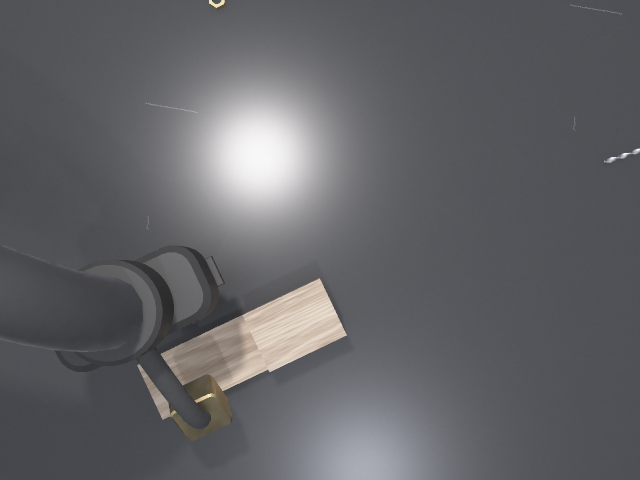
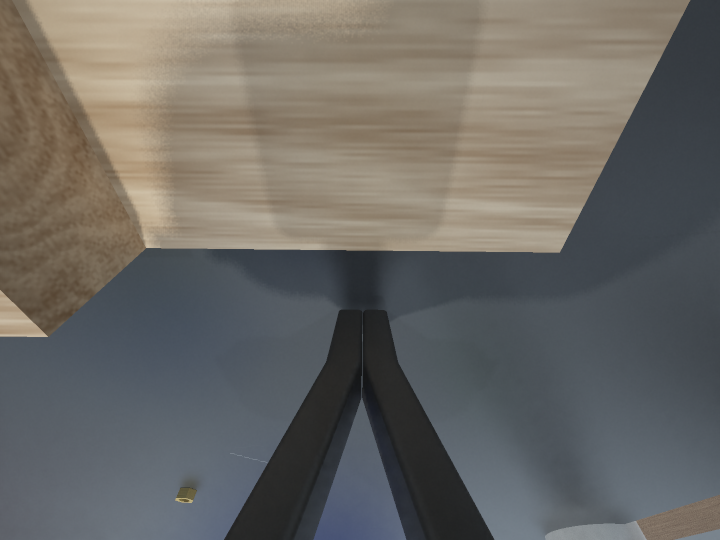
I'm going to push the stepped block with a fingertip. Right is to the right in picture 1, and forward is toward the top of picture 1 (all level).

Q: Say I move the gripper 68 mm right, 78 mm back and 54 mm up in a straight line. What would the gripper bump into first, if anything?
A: Nothing
